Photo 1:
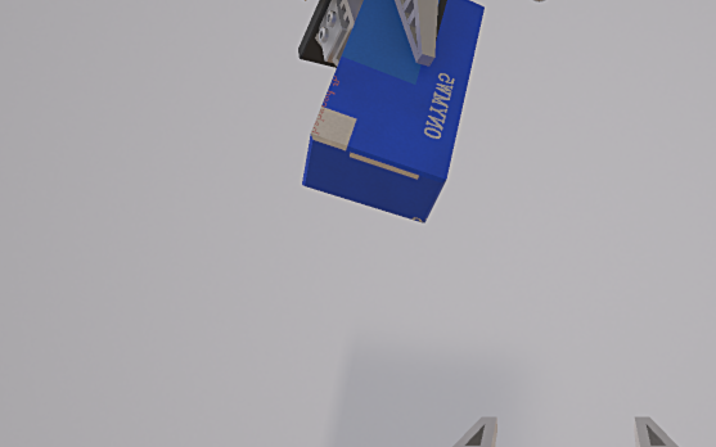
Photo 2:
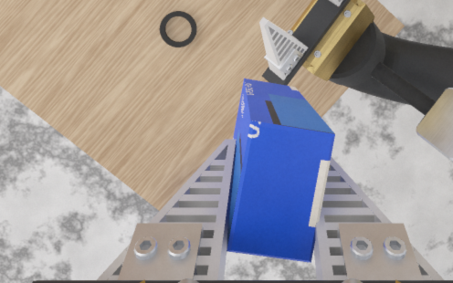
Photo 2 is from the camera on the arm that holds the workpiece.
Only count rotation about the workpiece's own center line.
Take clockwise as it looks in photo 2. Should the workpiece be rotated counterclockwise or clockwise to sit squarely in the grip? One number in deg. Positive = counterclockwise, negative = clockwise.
10

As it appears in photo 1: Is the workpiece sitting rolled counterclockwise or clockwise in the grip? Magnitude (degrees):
Counterclockwise, 10°

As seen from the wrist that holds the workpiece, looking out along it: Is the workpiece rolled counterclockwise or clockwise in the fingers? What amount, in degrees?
Clockwise, 10°
